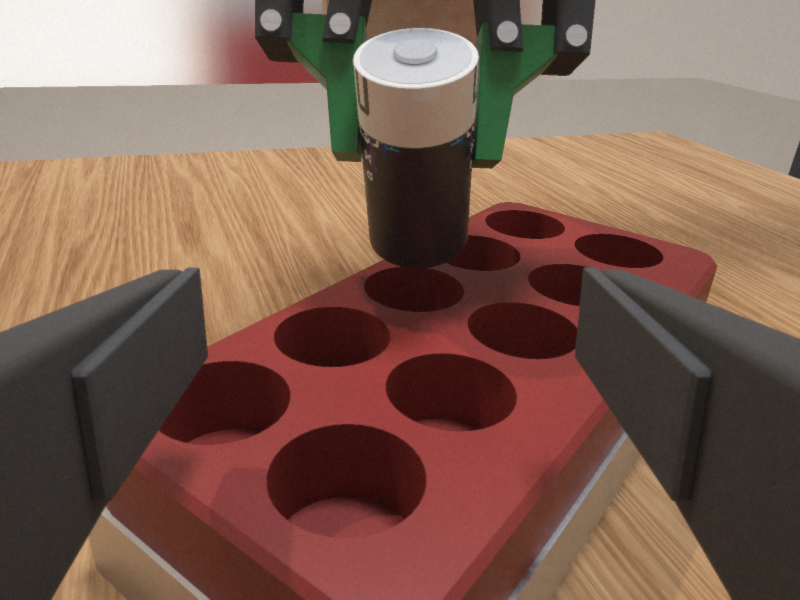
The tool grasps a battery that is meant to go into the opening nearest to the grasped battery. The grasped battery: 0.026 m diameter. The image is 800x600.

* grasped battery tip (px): (418, 235)
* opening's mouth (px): (414, 287)
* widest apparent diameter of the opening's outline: 100 px
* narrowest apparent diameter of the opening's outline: 45 px
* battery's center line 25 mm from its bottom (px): (417, 155)
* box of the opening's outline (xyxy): [363, 266, 463, 311]
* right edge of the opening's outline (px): (464, 291)
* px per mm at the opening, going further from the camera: 1.6
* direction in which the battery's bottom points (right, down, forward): [0.04, 0.68, 0.73]
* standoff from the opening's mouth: 15.5 mm
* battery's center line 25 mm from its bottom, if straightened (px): (424, 141)
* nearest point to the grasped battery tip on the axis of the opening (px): (417, 235)
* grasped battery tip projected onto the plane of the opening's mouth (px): (414, 287)
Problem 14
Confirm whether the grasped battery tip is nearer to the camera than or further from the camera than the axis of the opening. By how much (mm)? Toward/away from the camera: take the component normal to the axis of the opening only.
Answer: 0.1 mm further
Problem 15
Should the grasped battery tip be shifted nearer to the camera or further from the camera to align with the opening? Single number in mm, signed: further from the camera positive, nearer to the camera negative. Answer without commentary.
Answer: -0.1
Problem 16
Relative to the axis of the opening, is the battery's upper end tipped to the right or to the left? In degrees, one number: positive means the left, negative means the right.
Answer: 4
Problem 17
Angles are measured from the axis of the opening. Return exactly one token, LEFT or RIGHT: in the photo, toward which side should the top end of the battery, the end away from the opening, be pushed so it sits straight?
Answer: RIGHT
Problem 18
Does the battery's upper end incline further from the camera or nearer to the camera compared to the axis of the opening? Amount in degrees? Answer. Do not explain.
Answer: 20° nearer
